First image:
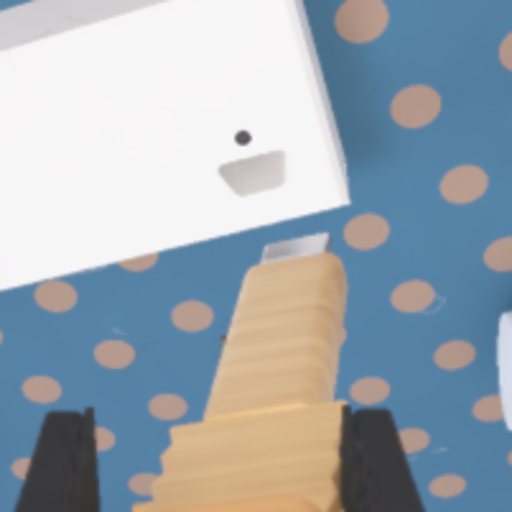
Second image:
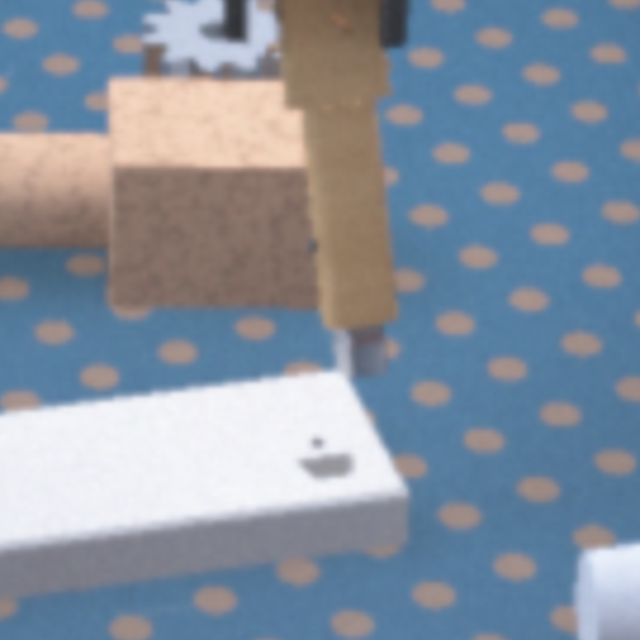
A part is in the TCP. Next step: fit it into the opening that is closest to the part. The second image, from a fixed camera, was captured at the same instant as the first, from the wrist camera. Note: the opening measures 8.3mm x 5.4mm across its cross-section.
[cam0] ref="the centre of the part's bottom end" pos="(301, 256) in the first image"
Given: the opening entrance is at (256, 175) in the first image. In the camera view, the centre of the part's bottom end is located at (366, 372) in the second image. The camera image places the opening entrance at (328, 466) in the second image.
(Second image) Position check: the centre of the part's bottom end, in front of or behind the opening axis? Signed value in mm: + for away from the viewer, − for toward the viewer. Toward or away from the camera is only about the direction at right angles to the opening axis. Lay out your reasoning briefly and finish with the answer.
The second image: tip at (366, 372), opening at (328, 466)
The first image: tip at (301, 256), opening at (256, 175)
Let g be the gap along the axis, d the offset away from the second image's camera, and s the offset to the right in the second image
s ≈ 4.5 mm
In the second image it looks 13.4 mm out along the axis: 0.82 g + 0.58 d = 13.4
In the first image it looks 8.8 mm out along the axis: 0.61 g - 0.79 d + 0.07 s = 8.8
Solving: g = 15.5 mm, d = 1.2 mm
Answer: +1.2

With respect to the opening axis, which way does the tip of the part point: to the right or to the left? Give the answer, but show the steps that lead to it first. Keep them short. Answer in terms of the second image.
Tip at (366, 372)
50 mm back along its center line: (330, 26)
If it were straight, that would be at (383, 66)
The difference has a component of 55.3 px to the left
At about 7.26 px/mm, that's 55.3 / 7.26 = 7.6 mm
Its back end leans asin(7.6 / 50) = 9° that way, so its tip points to the right
Answer: right

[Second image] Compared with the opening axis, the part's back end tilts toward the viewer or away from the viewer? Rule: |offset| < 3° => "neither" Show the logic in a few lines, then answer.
If it were straight, the part would be seen about 56° from end-on
It's seen about 75° from end-on
Its back end leans 75 - 56 = 19° away from the viewer, so its tip points toward the viewer
Answer: away
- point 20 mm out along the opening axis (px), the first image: (260, 293)
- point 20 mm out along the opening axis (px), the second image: (335, 349)
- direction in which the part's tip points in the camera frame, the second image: [0.12, 0.98, 0.17]
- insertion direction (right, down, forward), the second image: [0.00, 0.87, 0.49]
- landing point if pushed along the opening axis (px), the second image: (360, 463)
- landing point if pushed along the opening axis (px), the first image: (295, 167)

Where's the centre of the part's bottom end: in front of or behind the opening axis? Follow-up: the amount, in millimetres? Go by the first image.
in front, 0.8 mm

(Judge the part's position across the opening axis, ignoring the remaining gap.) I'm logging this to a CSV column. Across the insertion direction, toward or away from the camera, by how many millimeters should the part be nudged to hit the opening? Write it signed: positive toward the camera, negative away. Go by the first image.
-0.8
